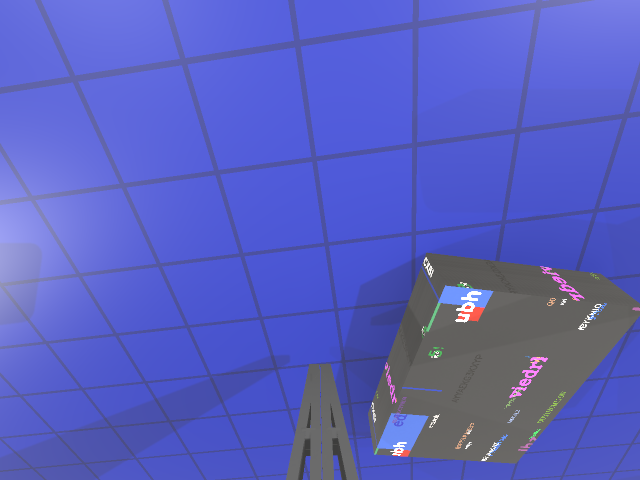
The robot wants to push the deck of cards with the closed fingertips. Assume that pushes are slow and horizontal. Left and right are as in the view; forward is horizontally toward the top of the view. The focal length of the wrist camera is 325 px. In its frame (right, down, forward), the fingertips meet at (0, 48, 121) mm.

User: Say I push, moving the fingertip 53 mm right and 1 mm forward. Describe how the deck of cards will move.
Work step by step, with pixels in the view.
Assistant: The push goes from (319, 367) to (462, 364).
In the view, it goes mostly right.
The center of mass is at (477, 372). Projected to the push's height, it's at (481, 381).
The push's line passes above the center of mass.
Pushing right, above the center of mass, turns it clockwise.
Answer: It slides, and turns clockwise by about 10° (seen from above).

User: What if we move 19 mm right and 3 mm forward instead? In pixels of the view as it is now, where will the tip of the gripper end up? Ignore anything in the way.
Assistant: (371, 361)
